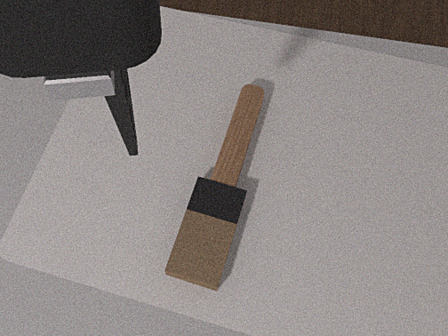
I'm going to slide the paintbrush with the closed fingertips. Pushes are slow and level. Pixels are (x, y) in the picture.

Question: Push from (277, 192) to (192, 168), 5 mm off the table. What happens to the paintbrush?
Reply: It slides, and turns counterclockwise by about 30° (seen from above).
